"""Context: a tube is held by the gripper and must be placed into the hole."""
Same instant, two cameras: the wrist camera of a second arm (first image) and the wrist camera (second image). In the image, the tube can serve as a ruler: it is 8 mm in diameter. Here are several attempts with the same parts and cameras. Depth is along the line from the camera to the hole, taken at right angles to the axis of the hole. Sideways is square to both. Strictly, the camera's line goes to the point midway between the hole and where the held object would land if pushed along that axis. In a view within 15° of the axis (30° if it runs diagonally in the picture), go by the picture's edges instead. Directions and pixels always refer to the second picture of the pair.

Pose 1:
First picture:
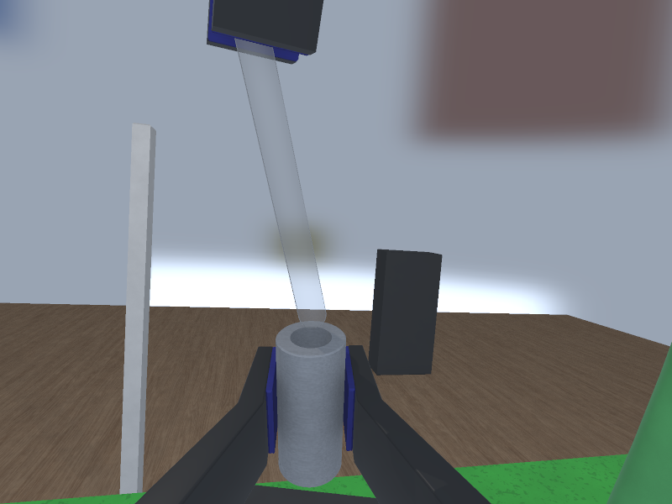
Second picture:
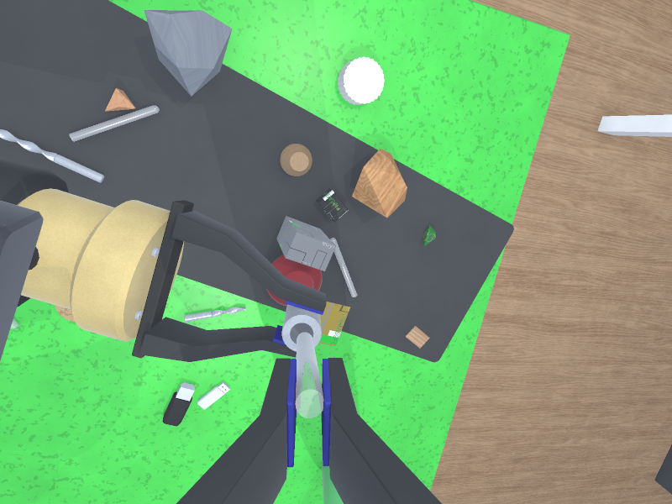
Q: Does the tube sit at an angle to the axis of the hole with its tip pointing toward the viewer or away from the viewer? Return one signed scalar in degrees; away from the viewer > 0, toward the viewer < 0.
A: 11
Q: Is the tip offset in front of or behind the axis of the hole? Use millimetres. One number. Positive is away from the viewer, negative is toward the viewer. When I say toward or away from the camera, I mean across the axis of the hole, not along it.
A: 1.5
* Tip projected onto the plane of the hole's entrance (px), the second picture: (304,336)

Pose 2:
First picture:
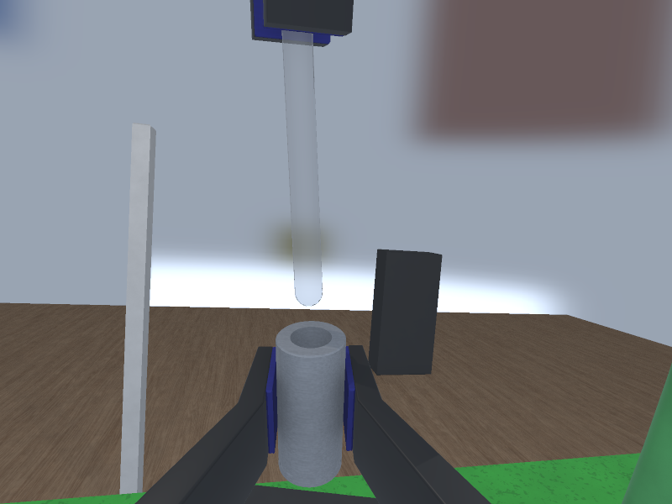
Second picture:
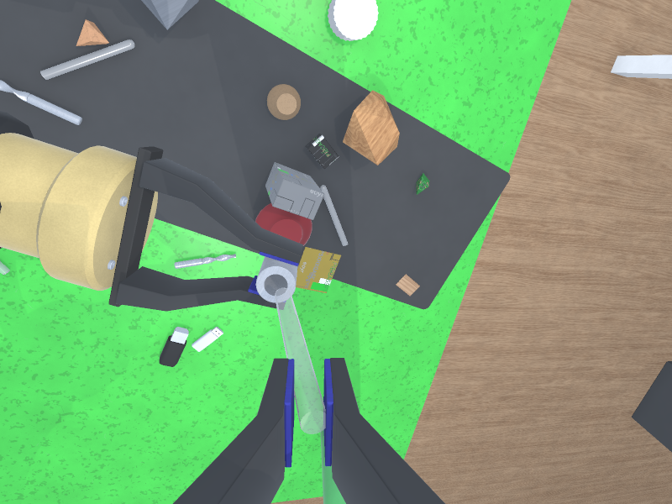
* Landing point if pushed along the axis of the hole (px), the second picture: (283,286)

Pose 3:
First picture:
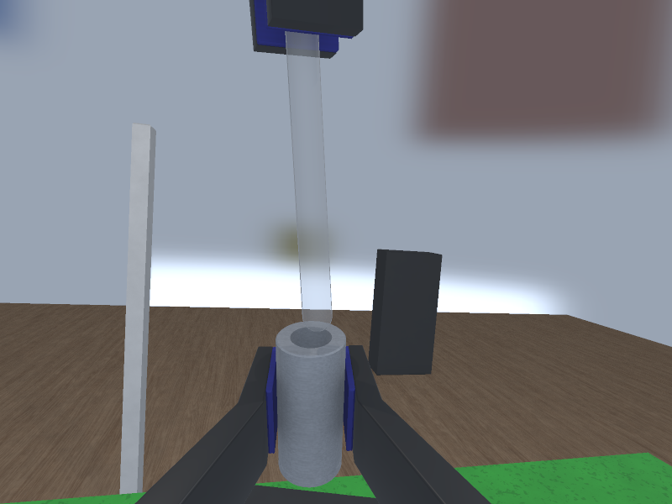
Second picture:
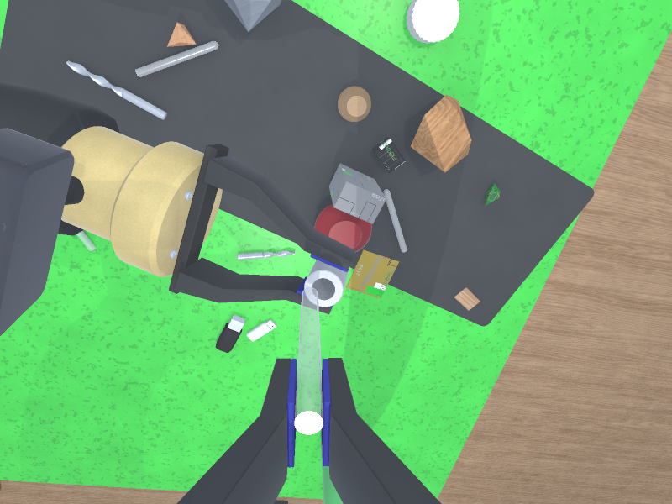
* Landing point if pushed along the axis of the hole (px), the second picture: (311,288)
